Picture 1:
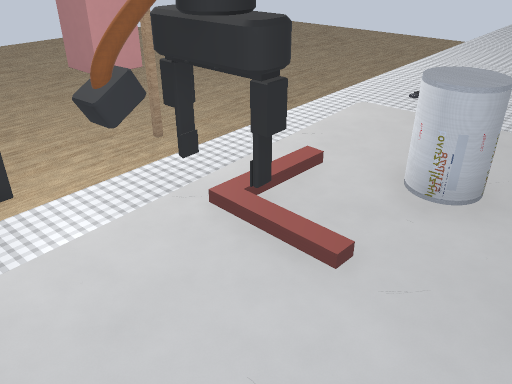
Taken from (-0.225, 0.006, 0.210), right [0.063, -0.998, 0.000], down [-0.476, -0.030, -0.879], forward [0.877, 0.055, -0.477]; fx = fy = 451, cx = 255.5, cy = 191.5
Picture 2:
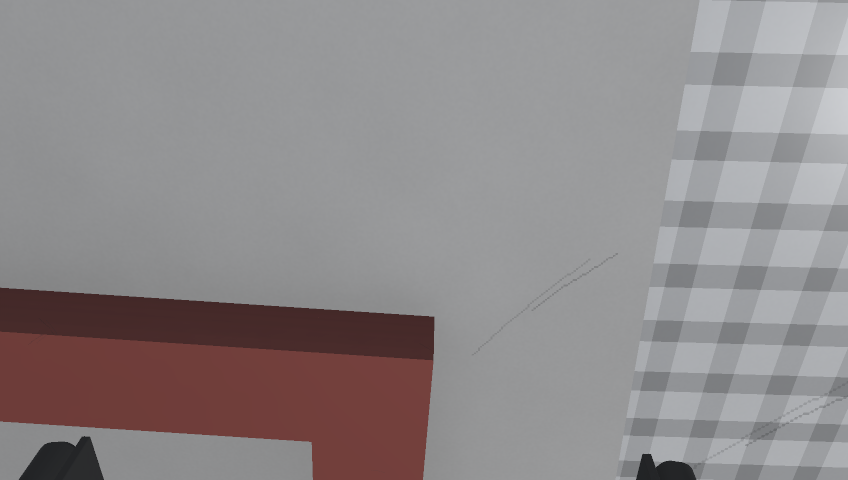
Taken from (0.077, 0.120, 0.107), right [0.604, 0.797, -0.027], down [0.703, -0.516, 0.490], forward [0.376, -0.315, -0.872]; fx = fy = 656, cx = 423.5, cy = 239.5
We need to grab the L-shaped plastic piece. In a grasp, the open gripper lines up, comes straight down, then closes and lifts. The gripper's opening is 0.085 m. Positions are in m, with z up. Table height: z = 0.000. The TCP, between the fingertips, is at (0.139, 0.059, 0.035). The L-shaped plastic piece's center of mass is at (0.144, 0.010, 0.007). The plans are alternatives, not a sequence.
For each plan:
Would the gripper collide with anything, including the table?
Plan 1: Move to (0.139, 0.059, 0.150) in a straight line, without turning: No
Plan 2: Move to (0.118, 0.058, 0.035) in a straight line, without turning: No
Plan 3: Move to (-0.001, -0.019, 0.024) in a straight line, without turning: No
